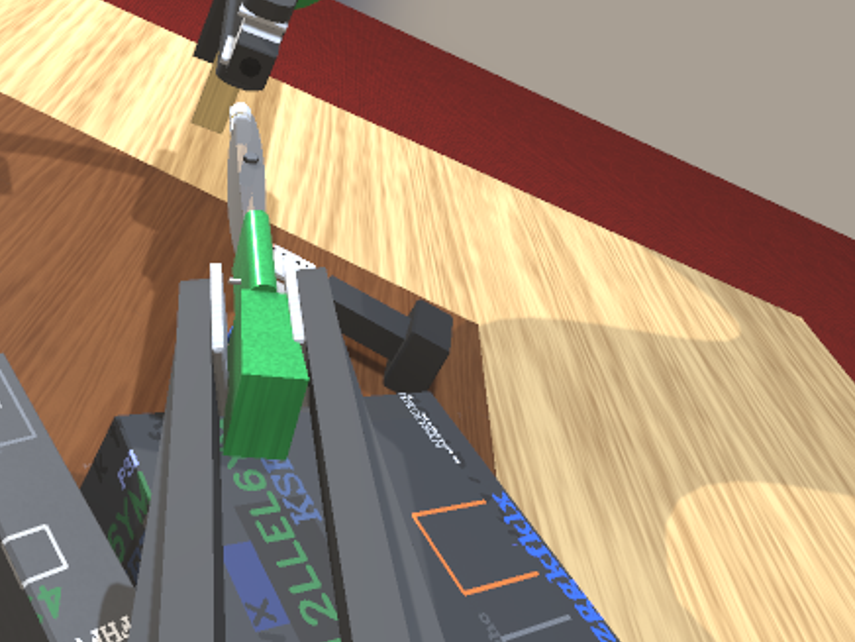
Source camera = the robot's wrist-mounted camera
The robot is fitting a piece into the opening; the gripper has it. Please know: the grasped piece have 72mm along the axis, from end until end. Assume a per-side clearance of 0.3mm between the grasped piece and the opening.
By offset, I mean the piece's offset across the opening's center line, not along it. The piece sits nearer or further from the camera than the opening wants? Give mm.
Nearer, 1.5 mm.
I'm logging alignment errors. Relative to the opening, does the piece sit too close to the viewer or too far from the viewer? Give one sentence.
It sits too close to the viewer.
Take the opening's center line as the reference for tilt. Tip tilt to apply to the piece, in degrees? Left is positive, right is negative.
-9°
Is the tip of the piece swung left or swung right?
It's swung left.
